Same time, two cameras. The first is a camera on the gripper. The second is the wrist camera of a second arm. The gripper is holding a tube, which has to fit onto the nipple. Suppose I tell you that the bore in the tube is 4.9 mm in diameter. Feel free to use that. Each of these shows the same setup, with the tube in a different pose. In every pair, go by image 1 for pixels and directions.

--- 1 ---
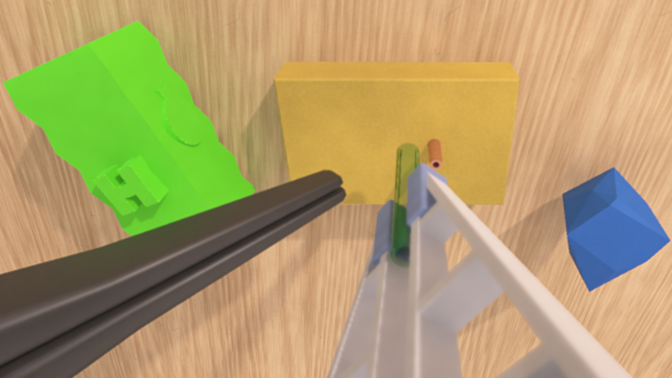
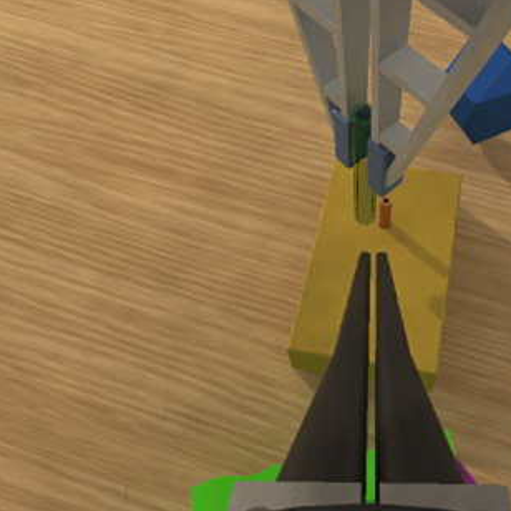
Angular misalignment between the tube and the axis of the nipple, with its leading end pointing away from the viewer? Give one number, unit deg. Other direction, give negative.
0
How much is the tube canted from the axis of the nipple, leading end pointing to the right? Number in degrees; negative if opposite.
0
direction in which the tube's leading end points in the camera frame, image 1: [0.00, -0.53, 0.85]

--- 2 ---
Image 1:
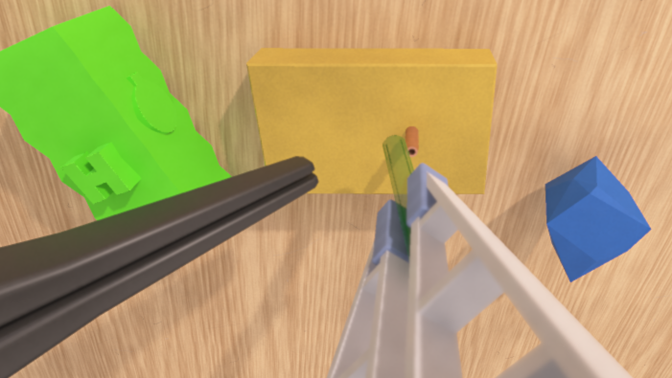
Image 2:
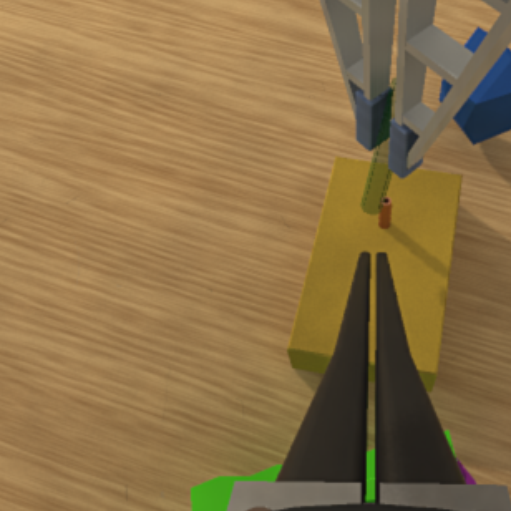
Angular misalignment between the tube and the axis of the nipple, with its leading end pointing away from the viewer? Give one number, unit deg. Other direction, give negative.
-8
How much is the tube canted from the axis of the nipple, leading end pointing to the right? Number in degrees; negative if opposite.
-11
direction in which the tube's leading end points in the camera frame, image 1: [-0.18, -0.63, 0.75]

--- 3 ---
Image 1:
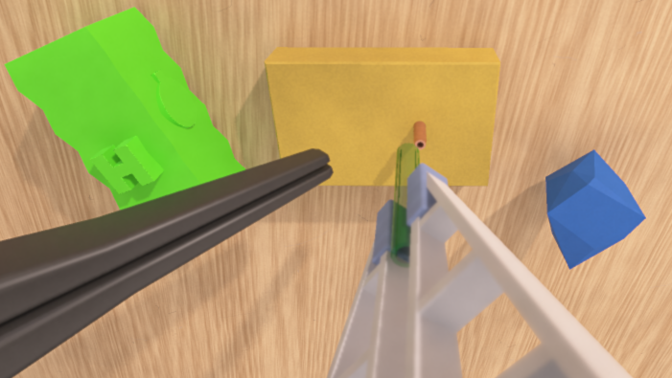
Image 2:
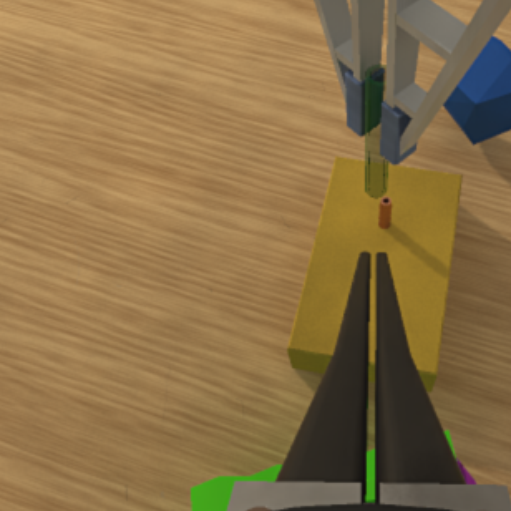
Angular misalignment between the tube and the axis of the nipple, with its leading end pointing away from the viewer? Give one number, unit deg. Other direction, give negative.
0
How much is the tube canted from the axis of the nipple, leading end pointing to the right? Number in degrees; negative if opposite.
0
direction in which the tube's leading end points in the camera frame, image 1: [0.00, -0.53, 0.85]

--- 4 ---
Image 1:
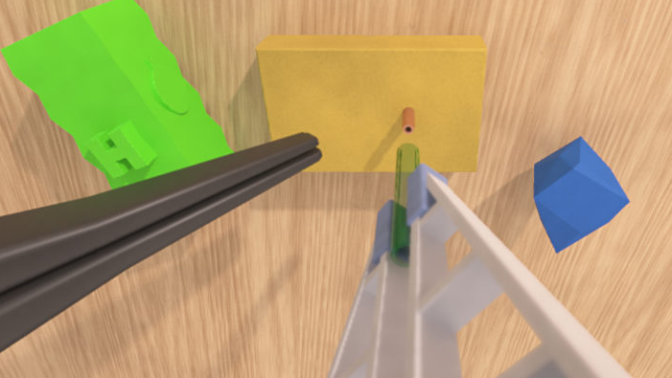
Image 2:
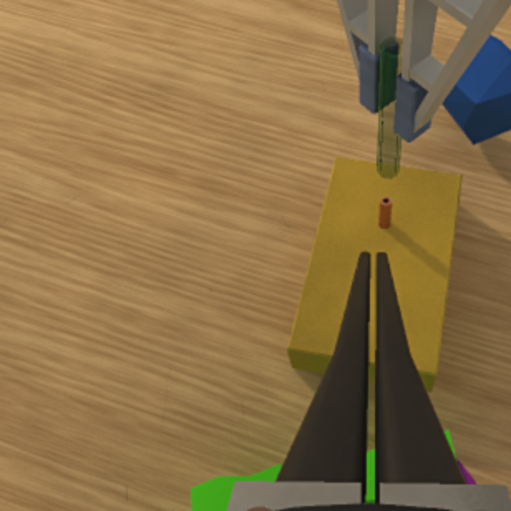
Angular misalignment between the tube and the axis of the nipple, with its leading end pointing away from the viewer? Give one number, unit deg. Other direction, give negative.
0
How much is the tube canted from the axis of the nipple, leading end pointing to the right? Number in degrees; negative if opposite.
0
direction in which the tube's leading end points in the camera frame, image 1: [0.00, -0.53, 0.85]

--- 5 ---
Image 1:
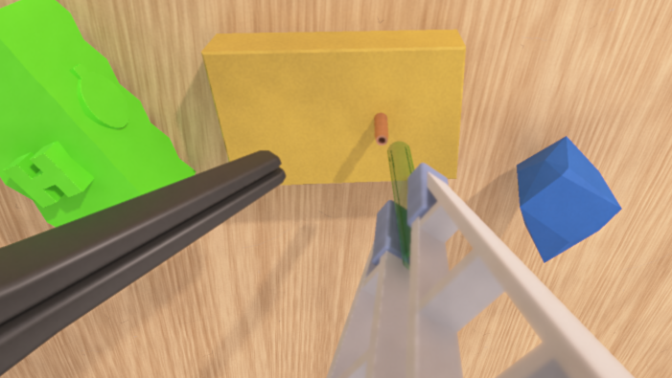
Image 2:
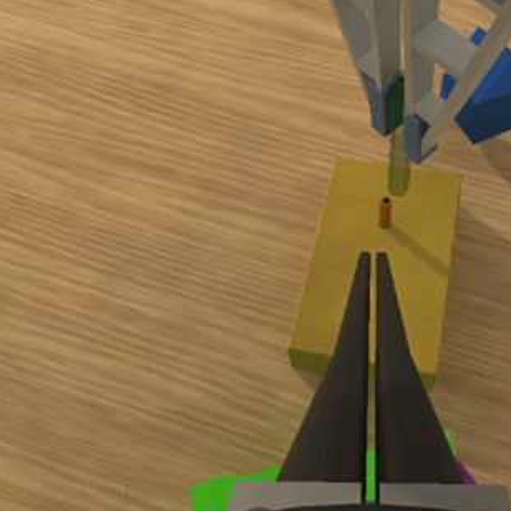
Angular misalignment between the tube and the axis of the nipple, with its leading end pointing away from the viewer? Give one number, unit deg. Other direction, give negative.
+1
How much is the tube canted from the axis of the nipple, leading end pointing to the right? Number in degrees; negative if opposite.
-2
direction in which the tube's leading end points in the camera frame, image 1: [-0.11, -0.57, 0.82]

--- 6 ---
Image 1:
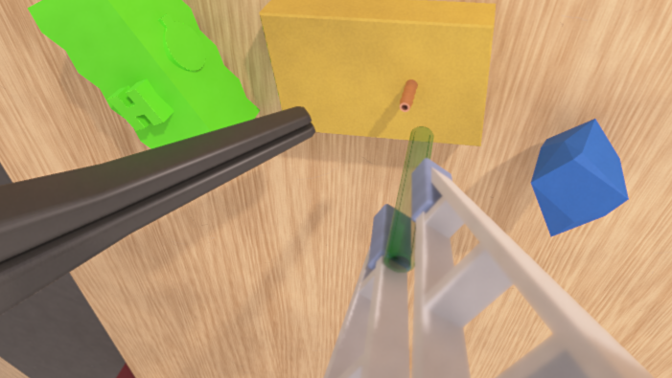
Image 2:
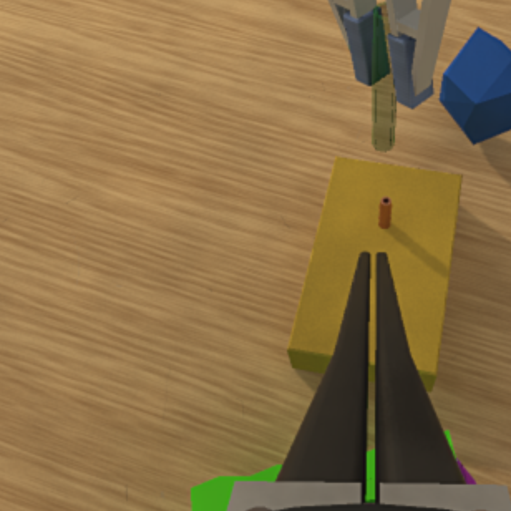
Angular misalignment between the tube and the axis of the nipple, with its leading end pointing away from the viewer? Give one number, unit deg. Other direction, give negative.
+1
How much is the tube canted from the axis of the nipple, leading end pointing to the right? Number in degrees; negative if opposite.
-2
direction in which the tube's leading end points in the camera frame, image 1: [0.12, -0.67, 0.73]
